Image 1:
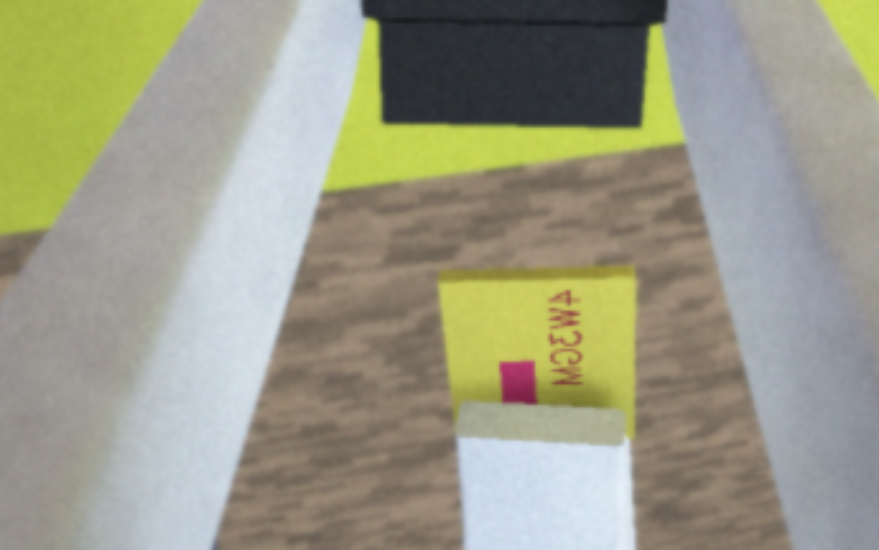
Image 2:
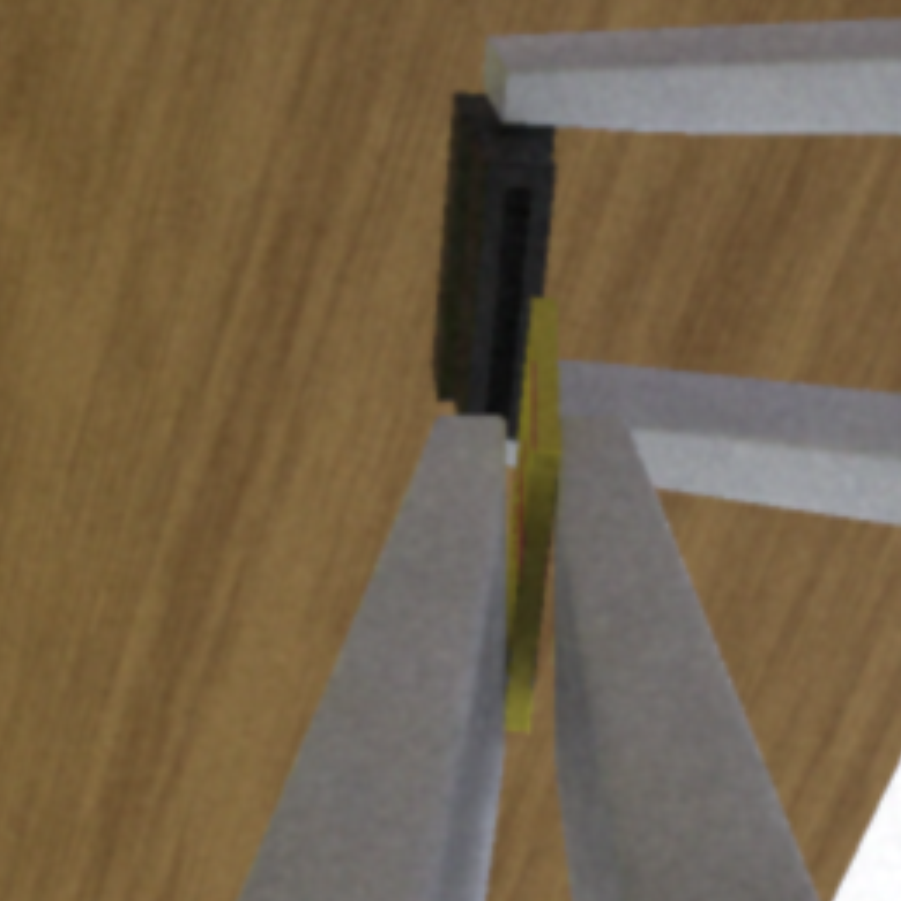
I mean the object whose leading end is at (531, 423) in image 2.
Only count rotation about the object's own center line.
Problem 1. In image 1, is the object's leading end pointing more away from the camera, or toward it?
toward

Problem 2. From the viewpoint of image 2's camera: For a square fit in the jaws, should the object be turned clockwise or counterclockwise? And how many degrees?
5 degrees counterclockwise

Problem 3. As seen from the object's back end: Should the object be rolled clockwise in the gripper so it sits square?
no
